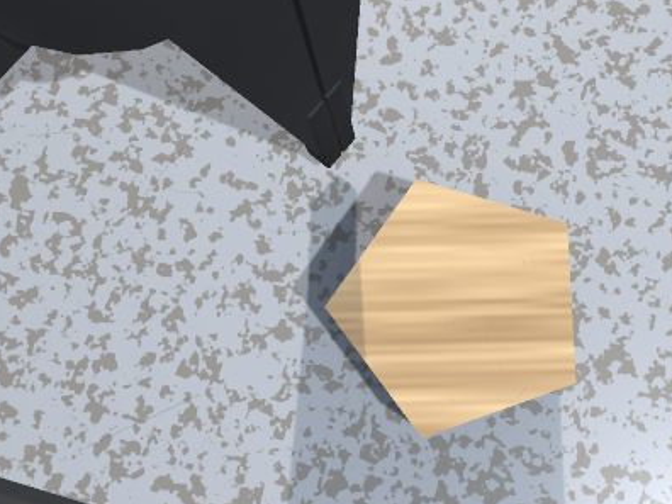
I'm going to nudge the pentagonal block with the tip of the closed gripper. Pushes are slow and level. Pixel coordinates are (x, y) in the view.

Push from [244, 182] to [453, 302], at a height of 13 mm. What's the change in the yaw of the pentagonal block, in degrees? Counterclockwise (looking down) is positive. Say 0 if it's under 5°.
0
